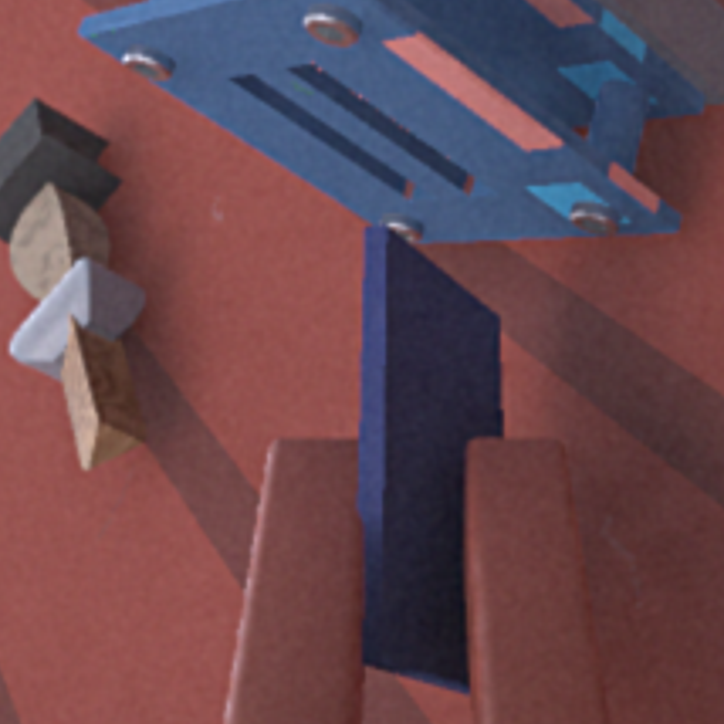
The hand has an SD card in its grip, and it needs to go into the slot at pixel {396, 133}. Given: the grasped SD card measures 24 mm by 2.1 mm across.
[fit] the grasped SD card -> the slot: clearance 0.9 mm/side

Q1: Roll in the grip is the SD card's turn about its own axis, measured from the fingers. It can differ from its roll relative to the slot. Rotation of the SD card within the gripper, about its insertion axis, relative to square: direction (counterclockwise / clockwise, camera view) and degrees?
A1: counterclockwise, 26°
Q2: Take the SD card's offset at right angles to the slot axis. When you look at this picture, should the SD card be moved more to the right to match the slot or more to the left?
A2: left
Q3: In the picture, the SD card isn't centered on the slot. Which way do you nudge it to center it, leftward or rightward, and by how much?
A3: Leftward, 7 mm
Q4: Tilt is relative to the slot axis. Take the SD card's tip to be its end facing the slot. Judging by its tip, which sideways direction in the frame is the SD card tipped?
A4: Left
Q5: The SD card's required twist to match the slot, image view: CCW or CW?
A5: CCW
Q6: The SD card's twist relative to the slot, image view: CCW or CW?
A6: CW
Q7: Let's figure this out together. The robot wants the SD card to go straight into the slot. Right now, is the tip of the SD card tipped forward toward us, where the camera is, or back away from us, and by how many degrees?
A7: Back away from us, 6 degrees.
